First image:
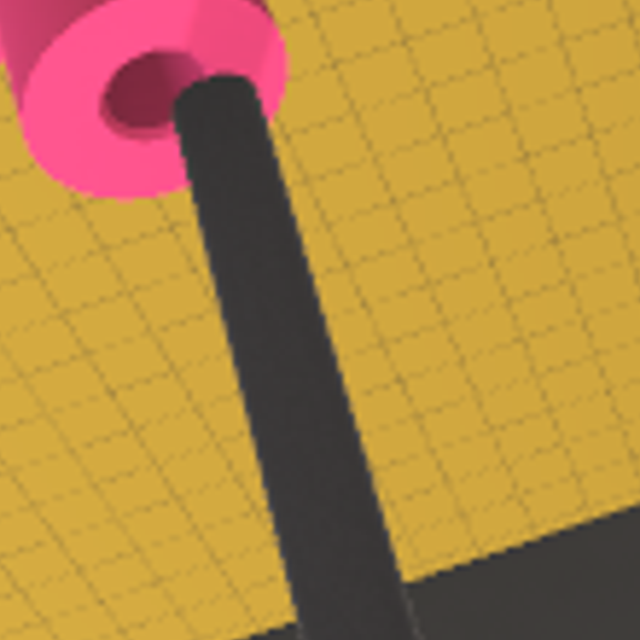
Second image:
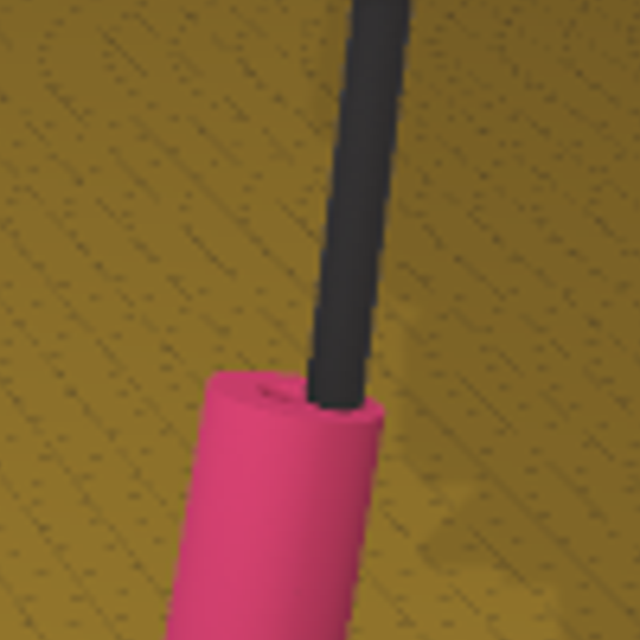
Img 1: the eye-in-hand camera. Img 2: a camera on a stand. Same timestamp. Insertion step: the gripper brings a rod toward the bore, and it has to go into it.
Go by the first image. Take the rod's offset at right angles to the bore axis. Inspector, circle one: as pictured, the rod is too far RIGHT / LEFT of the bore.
Right

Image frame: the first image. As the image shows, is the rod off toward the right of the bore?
Yes

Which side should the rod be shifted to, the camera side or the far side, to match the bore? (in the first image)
The camera side, 2.0 mm.

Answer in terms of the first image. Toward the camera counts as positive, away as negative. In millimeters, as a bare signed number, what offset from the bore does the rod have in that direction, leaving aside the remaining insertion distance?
-2.0

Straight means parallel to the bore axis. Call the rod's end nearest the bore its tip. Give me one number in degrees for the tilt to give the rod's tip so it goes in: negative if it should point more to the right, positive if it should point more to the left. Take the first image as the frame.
+4°

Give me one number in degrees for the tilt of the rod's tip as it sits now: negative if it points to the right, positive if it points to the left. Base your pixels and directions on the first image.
-4°

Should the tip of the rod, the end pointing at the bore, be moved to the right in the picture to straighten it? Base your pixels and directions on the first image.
No

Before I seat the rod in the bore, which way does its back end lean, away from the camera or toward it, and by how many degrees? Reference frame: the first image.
Away from the camera, by 8 degrees.
